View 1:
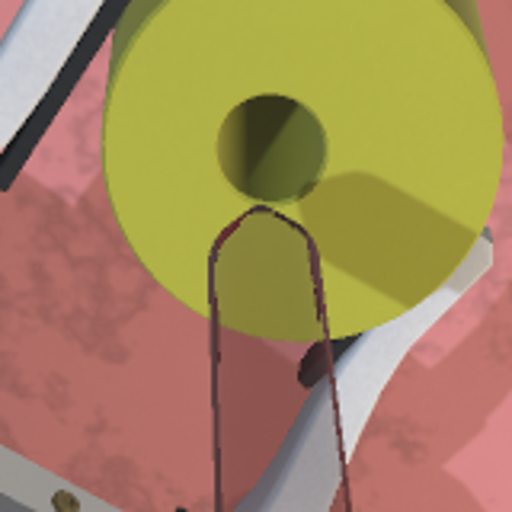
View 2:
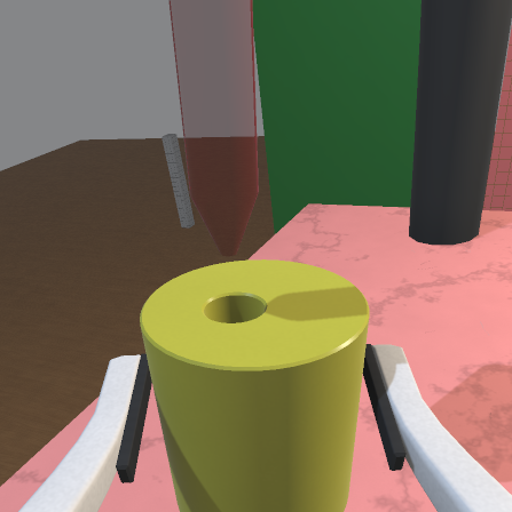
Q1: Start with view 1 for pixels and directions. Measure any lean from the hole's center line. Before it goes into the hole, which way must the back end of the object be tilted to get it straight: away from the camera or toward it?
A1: The back end must be tilted 2° away from the camera.

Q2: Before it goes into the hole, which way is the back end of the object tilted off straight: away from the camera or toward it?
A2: The back end is tilted 2° toward the camera.

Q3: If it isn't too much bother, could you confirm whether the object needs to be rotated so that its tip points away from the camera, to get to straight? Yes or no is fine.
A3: No

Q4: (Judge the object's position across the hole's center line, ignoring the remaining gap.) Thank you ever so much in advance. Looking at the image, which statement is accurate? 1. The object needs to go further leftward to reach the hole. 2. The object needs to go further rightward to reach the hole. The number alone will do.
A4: 2

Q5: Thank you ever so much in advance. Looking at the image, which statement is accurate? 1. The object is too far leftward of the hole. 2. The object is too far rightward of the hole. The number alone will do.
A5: 1

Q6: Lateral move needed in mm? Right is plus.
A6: 1.3 mm

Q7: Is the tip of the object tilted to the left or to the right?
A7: The tip is tilted to the left.

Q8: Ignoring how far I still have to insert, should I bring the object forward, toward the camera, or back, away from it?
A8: I should bring it forward.

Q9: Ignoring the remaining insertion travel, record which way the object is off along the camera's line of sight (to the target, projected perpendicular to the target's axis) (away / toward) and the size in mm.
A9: Away, 1.3 mm

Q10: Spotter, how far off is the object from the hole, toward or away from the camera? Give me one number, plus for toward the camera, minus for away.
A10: -1.3 mm
